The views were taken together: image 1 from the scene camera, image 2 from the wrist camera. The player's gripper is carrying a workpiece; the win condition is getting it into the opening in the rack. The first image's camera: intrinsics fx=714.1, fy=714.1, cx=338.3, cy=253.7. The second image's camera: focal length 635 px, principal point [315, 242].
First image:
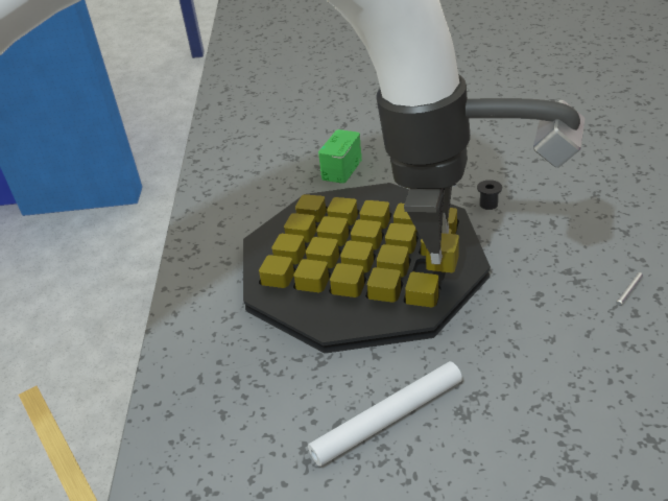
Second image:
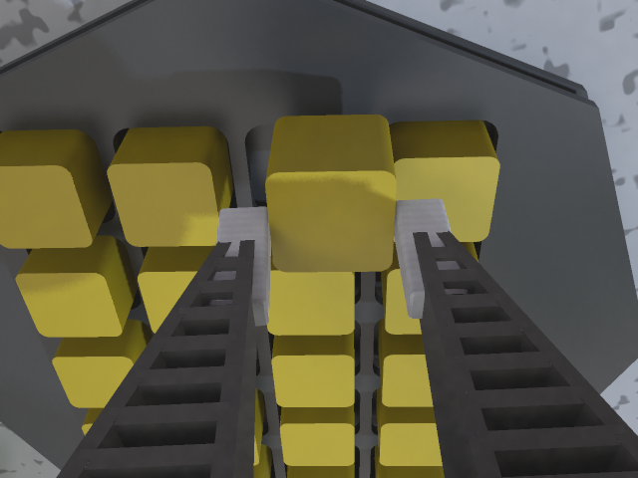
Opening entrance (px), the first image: [429, 269]
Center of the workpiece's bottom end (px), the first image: [442, 262]
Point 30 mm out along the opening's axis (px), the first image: [429, 243]
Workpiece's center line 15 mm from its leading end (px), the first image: [442, 248]
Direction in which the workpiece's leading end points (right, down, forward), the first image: [0.09, 0.78, 0.62]
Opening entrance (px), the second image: [305, 174]
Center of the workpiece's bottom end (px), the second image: [332, 164]
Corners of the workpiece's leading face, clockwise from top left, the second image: [273, 116], [389, 113], [385, 208], [281, 210]
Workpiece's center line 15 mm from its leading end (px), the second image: [331, 203]
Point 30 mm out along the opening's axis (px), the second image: [299, 248]
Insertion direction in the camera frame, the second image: [0.03, -0.62, 0.78]
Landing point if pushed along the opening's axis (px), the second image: [332, 129]
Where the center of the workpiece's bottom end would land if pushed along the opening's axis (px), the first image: [442, 276]

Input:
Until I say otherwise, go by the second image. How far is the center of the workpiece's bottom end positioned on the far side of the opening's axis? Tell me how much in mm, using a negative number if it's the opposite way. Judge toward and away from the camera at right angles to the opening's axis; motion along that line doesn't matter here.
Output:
-13.2

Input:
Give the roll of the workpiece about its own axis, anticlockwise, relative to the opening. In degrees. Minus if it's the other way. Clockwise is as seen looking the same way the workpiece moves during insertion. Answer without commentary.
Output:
0
